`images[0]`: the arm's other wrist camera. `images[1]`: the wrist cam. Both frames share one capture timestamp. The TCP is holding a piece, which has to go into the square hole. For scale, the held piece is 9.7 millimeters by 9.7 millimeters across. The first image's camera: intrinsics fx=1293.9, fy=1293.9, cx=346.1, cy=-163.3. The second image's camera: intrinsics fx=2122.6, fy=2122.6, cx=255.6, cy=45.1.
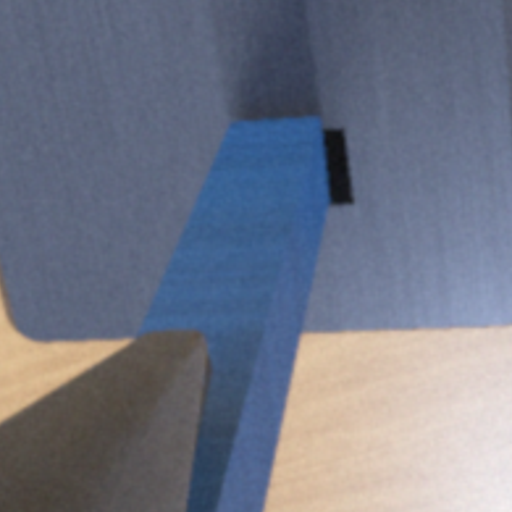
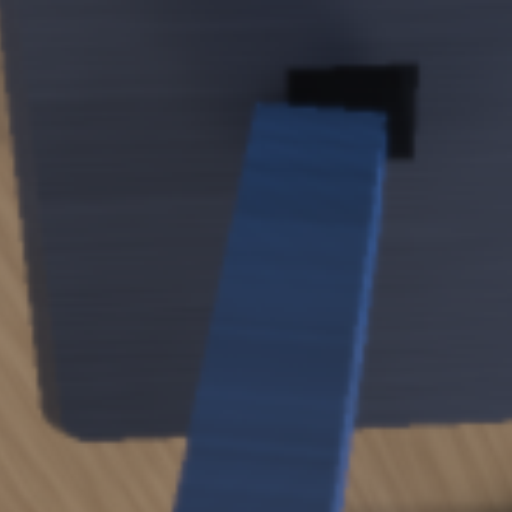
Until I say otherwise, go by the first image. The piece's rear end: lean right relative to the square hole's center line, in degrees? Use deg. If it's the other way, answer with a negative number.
-2.5

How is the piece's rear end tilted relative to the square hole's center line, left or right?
Left

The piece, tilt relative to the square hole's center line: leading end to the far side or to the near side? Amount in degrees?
10.6 degrees to the far side

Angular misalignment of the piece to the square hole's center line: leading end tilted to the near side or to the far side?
Far side

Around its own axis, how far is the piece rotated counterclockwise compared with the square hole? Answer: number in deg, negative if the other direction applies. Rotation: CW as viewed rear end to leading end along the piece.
0.0

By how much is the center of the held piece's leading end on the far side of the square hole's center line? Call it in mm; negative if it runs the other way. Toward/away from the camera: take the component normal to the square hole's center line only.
-1.8

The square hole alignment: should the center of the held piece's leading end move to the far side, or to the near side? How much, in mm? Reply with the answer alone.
1.8 mm to the far side

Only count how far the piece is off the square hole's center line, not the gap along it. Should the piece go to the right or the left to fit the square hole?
It should go to the right.

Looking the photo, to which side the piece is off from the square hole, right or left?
Left

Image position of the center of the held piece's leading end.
x=280, y=161

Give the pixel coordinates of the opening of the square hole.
x=304, y=169

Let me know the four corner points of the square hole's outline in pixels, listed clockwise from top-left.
x=253, y=132, x=344, y=127, x=354, y=204, x=265, y=209

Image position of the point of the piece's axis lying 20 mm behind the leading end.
x=251, y=252

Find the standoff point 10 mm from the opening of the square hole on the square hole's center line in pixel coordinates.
x=294, y=227

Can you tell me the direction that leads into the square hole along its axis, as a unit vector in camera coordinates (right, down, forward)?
[0.07, -0.36, 0.93]

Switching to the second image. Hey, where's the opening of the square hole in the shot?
x=351, y=115

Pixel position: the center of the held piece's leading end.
x=320, y=154

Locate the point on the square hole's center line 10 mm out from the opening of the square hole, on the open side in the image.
x=363, y=206

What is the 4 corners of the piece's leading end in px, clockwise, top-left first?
x=256, y=101, x=385, y=111, x=381, y=206, x=257, y=195

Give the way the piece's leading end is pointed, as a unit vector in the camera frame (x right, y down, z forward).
[0.13, -0.63, 0.77]

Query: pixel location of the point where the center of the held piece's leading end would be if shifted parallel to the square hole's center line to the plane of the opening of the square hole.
x=318, y=137

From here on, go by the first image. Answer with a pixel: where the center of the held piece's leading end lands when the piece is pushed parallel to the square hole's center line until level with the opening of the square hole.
x=282, y=150
